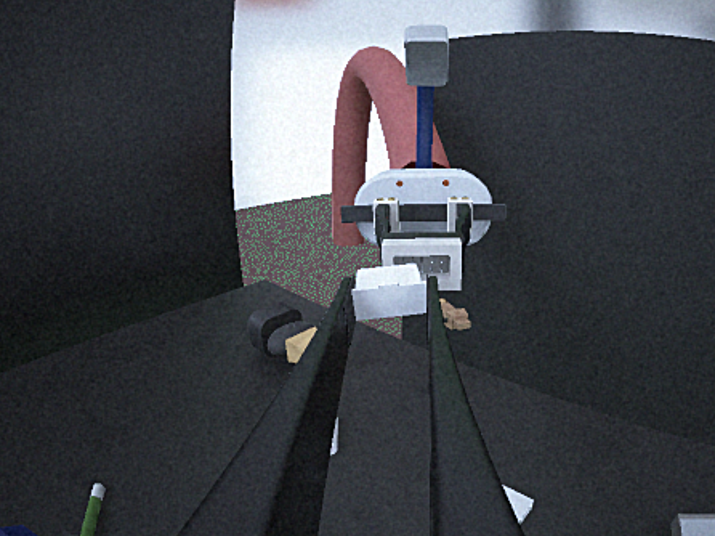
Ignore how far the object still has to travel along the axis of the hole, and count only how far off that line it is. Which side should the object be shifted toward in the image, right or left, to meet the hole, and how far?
Right, 13.2 mm
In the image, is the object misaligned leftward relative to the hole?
Yes
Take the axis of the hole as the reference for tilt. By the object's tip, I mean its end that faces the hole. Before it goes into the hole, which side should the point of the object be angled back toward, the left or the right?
It should be angled back toward the right.
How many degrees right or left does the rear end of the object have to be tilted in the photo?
7° left.
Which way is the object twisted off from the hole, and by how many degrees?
Counterclockwise, 3°
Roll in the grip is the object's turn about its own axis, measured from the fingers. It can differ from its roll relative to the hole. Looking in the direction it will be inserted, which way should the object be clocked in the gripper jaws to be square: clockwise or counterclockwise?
Clockwise
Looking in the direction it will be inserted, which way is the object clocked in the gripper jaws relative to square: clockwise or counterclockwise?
Counterclockwise
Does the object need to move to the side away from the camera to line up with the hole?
No
